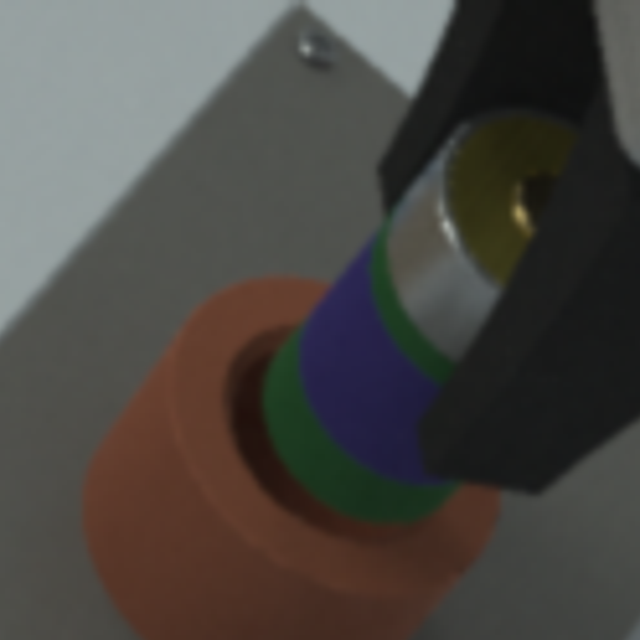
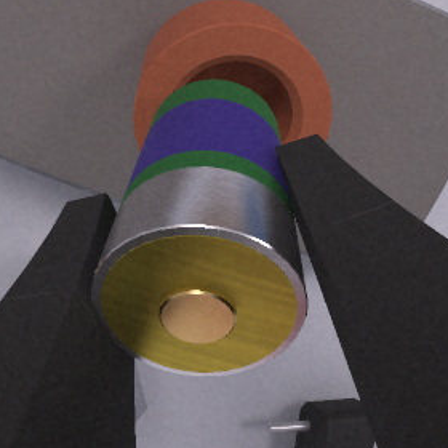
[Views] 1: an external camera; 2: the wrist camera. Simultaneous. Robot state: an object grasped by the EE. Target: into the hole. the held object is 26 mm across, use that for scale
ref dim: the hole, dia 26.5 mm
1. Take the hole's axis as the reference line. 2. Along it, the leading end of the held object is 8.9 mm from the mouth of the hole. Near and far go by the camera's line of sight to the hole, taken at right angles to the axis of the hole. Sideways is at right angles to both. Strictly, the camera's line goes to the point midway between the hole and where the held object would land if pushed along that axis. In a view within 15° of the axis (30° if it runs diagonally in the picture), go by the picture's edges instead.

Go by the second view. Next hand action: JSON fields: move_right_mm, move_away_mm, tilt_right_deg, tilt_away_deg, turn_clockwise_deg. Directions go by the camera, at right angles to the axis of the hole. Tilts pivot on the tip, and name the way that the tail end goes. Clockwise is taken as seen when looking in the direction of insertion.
{"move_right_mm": 4.8, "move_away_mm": 1.0, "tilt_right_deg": 6, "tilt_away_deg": 2, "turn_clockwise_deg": 0}
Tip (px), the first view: (364, 425)
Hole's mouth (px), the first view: (339, 433)
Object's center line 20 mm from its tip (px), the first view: (434, 345)
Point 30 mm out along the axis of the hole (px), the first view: (449, 292)
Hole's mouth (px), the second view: (234, 121)
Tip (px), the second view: (214, 139)
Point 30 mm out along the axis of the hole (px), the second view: (253, 192)
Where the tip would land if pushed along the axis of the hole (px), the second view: (212, 121)
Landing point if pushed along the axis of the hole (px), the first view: (333, 465)
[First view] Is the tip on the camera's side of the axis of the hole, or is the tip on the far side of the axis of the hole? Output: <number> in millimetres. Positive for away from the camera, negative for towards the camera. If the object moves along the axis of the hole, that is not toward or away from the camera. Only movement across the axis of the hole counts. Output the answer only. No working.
-4.6
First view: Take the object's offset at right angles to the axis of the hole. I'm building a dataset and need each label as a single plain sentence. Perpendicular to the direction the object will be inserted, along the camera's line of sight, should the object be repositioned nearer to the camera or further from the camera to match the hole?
It should be repositioned further from the camera.
